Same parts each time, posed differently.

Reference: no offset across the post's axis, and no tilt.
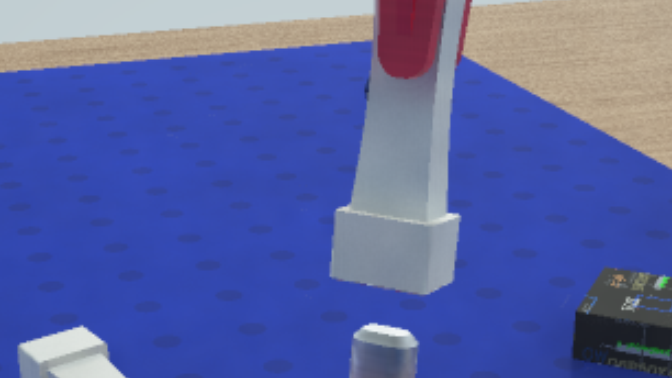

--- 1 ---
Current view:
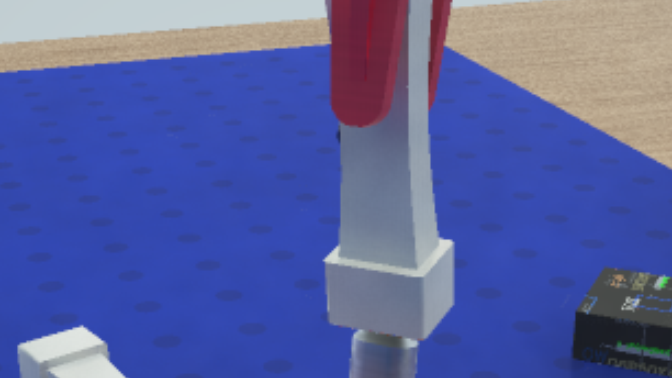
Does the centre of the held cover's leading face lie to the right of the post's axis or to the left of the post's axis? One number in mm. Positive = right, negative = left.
1
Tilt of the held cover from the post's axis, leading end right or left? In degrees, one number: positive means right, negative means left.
7
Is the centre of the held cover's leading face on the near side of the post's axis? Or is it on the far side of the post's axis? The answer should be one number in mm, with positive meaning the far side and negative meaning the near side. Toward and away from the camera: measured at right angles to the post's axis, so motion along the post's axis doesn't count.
-5
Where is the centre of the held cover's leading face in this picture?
(391, 313)
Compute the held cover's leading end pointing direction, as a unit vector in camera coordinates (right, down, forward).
[0.06, 0.87, 0.50]
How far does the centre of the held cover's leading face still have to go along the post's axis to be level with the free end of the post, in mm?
5 mm
